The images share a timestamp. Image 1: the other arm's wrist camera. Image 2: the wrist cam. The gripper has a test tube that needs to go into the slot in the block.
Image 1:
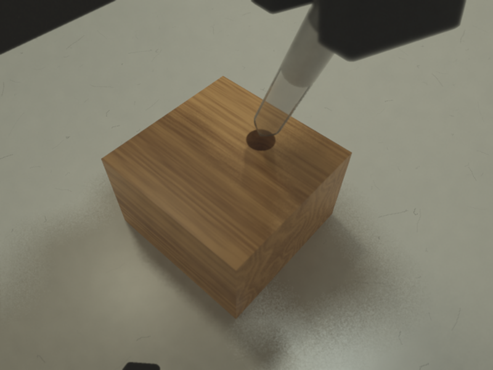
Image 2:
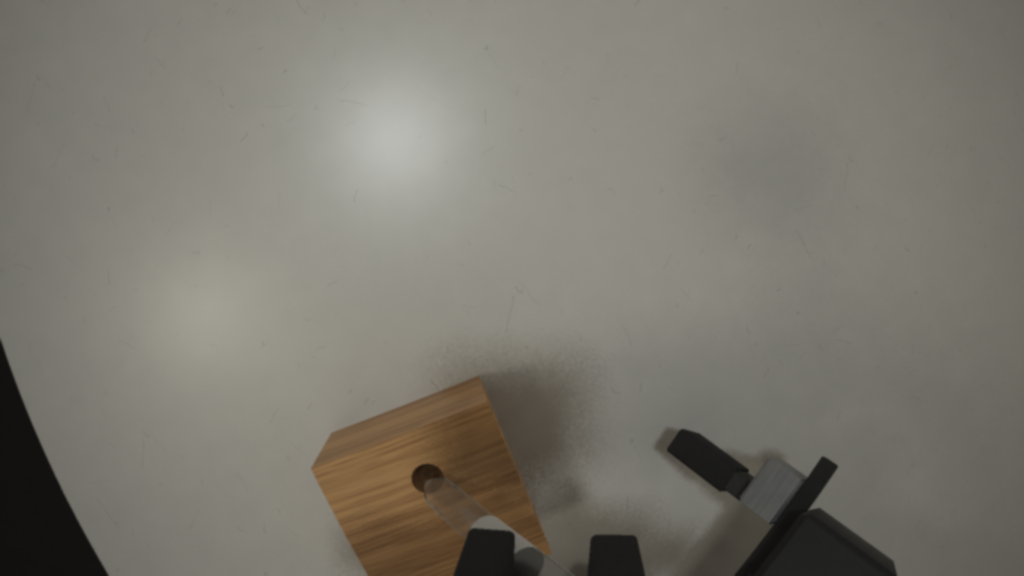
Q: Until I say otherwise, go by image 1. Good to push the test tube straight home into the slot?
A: Not yet. Tilt the test tube's back end 13 degrees left and 19 degrees farther from the camera, pivoting on its tip. Then guide it straight in.
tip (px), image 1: [261, 133]
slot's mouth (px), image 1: [260, 139]
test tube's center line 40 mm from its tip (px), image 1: [301, 67]
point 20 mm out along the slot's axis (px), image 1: [263, 94]
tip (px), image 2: [428, 483]
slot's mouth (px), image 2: [427, 478]
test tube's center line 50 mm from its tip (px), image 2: [507, 551]
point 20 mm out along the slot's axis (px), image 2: [426, 505]
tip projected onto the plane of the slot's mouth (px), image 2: [428, 478]
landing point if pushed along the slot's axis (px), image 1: [261, 140]

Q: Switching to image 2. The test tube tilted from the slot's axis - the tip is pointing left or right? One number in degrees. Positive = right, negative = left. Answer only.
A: -22

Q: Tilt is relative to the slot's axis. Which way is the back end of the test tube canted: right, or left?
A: It's canted right.
